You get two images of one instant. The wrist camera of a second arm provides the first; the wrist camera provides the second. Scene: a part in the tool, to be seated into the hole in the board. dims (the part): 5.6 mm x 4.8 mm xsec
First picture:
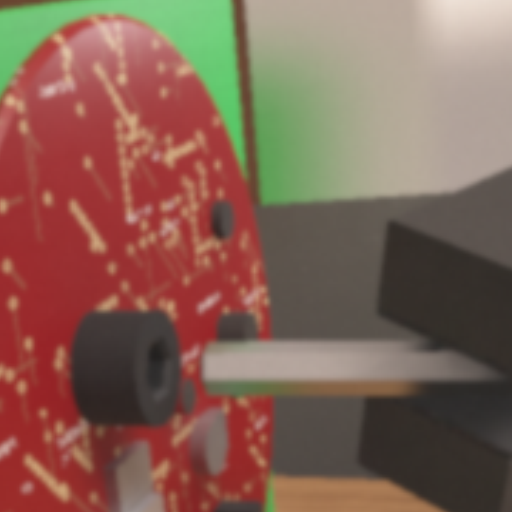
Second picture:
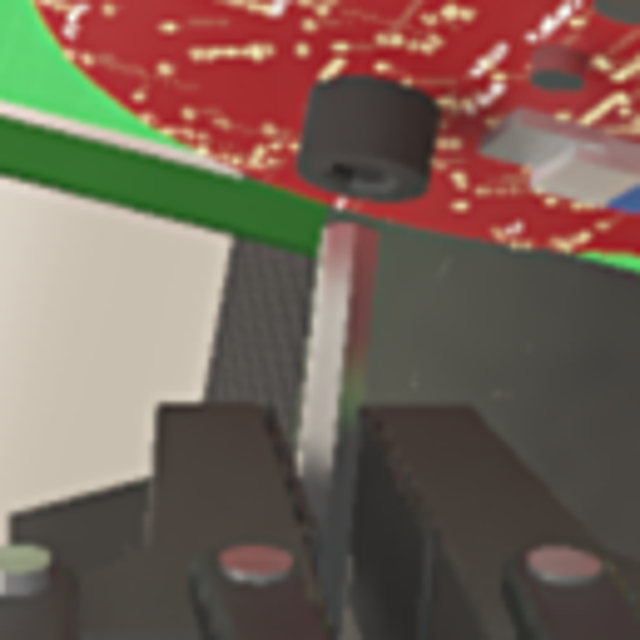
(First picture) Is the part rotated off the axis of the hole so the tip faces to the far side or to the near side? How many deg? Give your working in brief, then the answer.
If it were straight, the part would be seen about 68° from end-on
It's seen about 77° from end-on
Its rear end leans 77 - 68 = 9° to the far side, so its tip points to the near side
=> Near side, 9°

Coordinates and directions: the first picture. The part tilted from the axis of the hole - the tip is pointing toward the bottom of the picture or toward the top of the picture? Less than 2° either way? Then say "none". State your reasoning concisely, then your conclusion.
Tip at [204, 368]
20 mm back along its center line: [394, 367]
If it were straight, that would be at [389, 369]
The difference has a component of 1.4 px toward the top of the picture
At about 9.91 px/mm, that's 1.4 / 9.91 = 0.1 mm
Its rear end leans asin(0.1 / 20) = 0° that way
=> none

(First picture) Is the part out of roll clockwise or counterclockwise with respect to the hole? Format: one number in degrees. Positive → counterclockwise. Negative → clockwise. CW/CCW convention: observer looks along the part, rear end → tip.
9
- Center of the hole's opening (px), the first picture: [159, 368]
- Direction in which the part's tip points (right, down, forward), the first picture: [-0.97, -0.03, 0.24]
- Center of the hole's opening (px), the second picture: [361, 178]
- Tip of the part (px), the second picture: [350, 231]
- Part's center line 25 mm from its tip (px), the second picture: [324, 491]
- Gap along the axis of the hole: 5.3 mm
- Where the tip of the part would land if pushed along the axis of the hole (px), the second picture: [360, 178]
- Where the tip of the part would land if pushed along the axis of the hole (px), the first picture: [159, 368]
